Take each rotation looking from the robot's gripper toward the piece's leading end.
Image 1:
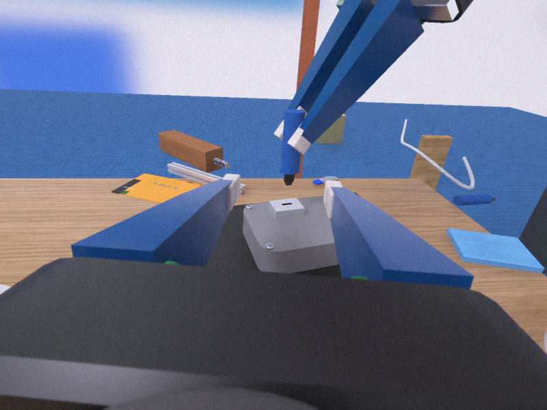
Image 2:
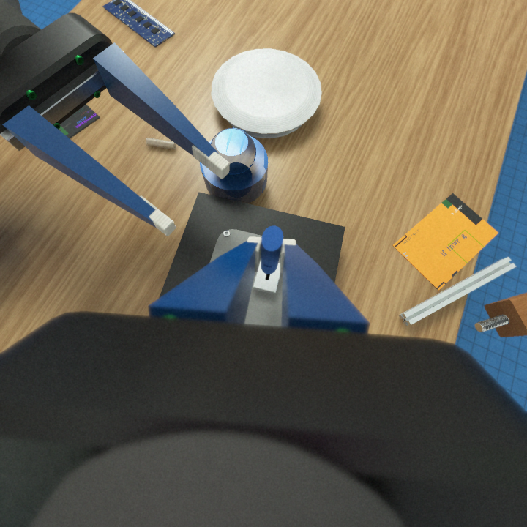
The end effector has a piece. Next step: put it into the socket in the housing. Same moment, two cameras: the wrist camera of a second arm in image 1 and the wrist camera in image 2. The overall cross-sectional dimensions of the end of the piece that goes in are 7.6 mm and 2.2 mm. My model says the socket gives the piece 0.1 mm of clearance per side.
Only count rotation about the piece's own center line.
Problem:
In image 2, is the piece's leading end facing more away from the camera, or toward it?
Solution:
away
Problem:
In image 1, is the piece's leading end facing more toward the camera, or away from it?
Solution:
away
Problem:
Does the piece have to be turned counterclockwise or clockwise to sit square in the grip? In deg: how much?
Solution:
10° counterclockwise
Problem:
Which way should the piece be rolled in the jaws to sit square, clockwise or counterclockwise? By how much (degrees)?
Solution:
10° counterclockwise
